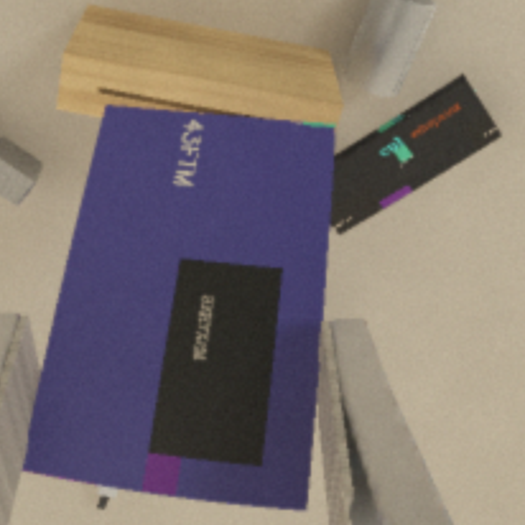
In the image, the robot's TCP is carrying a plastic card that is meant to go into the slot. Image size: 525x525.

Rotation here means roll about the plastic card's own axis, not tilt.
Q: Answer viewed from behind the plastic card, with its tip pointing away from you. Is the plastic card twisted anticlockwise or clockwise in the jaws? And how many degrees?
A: 2° anticlockwise
